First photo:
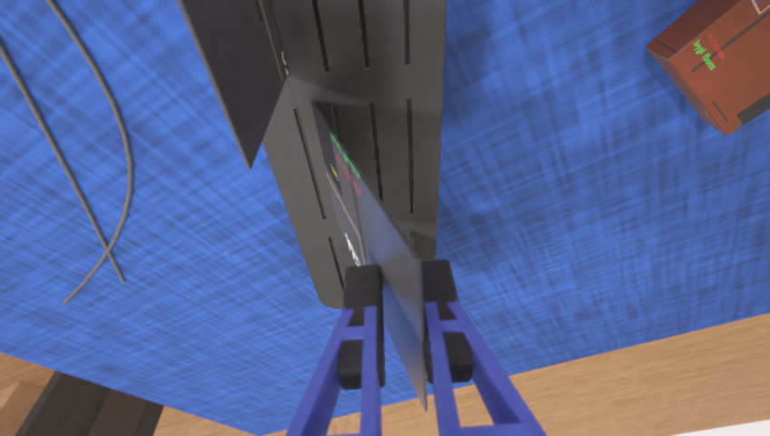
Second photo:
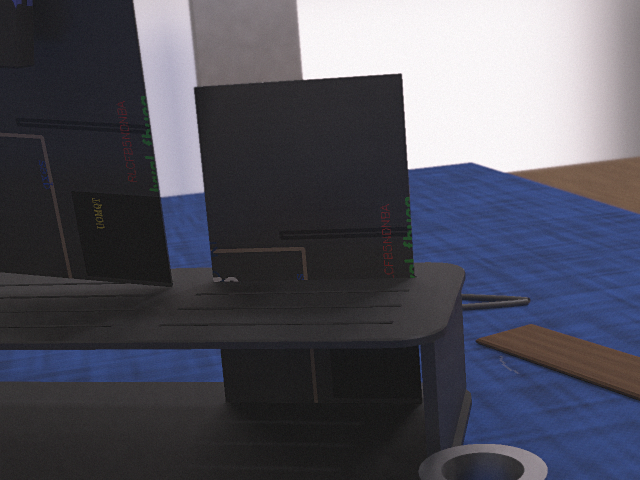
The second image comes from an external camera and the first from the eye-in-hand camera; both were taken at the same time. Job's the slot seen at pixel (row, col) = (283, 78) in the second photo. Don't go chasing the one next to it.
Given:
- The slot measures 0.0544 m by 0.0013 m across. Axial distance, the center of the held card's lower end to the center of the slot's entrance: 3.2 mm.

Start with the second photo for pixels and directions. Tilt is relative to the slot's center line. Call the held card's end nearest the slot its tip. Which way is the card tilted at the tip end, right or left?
Right
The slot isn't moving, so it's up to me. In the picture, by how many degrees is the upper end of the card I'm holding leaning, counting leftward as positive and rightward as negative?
3°
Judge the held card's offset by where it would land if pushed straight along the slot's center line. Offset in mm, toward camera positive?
7.2 mm
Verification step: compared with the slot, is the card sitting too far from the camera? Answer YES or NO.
NO
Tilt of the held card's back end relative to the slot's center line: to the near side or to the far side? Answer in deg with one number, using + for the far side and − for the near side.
-20
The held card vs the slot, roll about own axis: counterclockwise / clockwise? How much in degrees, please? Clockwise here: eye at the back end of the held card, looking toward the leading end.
0°
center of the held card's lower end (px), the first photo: (326, 169)
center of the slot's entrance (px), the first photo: (312, 171)
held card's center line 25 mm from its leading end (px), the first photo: (343, 202)
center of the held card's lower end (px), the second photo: (76, 278)
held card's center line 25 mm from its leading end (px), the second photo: (60, 198)
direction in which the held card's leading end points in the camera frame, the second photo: [0.04, 0.84, 0.54]
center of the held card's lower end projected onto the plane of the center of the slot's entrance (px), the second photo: (78, 289)
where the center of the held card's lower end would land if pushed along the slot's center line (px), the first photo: (327, 164)
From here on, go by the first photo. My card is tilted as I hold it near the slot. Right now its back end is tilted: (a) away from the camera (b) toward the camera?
b
